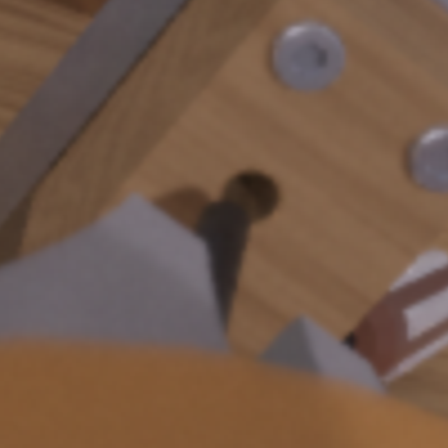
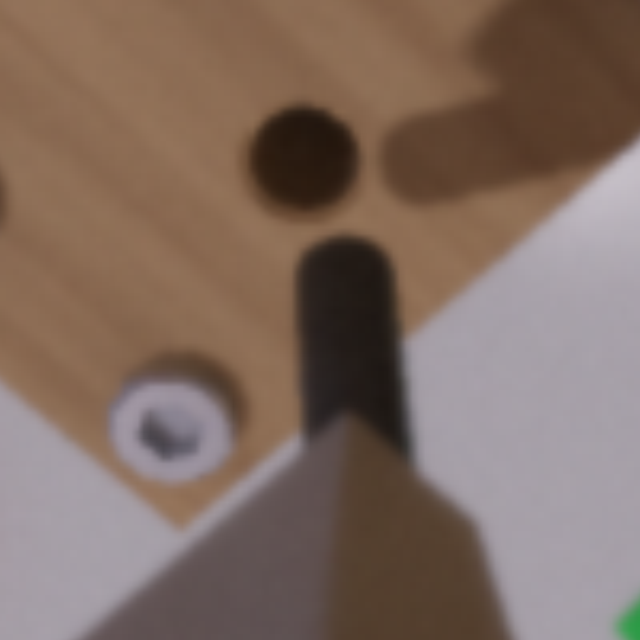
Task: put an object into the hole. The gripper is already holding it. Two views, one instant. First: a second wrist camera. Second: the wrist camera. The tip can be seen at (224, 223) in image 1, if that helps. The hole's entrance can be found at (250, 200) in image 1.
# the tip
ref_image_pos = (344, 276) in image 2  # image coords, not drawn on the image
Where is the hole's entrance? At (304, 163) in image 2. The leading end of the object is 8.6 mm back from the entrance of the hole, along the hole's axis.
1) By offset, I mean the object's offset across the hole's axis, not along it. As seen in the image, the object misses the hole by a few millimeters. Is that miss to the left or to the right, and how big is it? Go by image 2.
To the right, 2.6 mm

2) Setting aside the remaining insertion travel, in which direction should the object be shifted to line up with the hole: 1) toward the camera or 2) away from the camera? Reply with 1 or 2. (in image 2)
1
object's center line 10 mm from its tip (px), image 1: (213, 264)

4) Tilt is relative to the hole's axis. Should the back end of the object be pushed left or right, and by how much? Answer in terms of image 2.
Left, 5.5°

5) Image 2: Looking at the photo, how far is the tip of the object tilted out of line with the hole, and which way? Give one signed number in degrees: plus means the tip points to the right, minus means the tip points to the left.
-5.5°
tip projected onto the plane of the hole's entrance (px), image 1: (224, 185)
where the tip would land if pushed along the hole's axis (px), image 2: (351, 199)
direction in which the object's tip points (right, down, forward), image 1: [0.04, -0.33, 0.94]

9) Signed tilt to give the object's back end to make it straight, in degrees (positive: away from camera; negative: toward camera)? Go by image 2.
-5.1°

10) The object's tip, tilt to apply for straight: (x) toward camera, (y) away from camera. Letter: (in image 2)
y
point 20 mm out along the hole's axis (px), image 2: (278, 354)
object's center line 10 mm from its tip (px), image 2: (354, 397)

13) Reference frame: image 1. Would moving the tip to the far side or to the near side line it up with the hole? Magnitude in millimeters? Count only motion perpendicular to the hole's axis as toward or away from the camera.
1.7 mm to the far side

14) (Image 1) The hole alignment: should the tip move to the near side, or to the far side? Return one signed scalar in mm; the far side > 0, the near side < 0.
+1.7

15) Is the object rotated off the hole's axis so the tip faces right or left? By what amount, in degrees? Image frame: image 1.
5.5 deg right
